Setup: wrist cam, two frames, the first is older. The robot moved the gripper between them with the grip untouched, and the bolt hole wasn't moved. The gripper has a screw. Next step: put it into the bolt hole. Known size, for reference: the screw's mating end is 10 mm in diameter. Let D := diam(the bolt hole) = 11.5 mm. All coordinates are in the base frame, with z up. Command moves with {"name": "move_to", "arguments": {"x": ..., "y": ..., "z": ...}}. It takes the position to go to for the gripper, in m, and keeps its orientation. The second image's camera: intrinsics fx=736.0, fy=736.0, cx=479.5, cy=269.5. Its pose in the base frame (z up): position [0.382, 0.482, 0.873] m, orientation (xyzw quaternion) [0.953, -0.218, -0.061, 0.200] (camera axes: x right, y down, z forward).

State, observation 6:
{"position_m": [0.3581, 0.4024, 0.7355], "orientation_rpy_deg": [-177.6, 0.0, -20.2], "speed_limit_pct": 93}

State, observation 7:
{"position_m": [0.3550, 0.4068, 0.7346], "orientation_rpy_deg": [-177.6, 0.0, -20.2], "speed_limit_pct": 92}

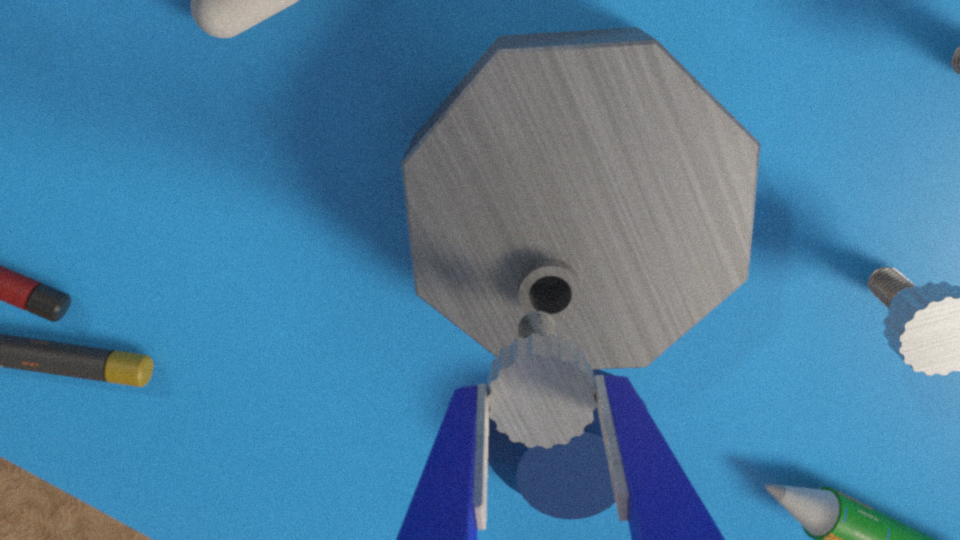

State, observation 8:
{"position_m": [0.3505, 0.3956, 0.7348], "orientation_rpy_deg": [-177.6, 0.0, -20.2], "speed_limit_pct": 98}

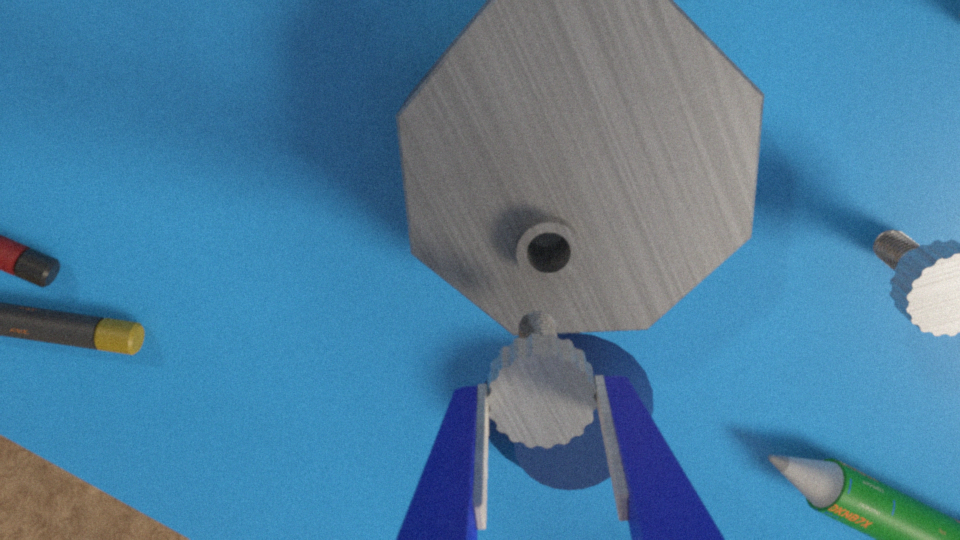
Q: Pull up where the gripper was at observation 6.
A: [0.3581, 0.4024, 0.7355]
